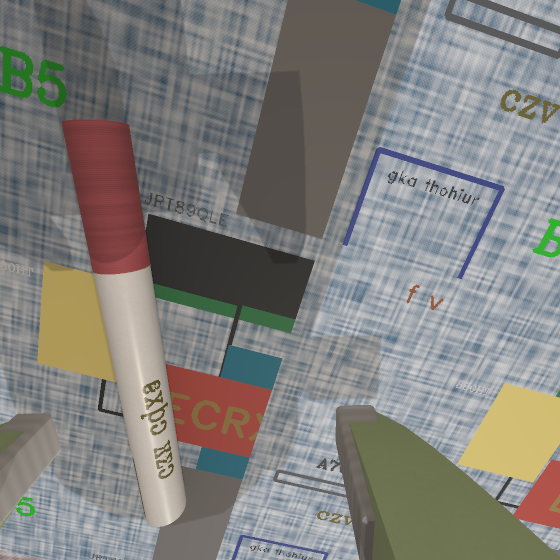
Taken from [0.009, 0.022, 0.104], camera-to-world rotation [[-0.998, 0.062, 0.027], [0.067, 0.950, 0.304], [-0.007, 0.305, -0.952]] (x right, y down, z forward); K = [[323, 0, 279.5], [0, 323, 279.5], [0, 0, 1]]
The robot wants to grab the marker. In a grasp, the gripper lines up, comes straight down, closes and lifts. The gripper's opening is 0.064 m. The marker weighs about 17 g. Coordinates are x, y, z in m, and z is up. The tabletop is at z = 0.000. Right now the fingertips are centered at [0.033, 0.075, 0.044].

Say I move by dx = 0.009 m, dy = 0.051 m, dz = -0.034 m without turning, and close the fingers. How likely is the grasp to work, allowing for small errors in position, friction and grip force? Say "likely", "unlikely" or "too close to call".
too close to call

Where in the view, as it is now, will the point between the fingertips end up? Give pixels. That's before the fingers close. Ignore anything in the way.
[215, 471]

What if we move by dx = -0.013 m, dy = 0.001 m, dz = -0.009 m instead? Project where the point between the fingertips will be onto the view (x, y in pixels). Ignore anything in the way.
[255, 402]

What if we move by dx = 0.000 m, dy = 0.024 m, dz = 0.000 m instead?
[209, 504]
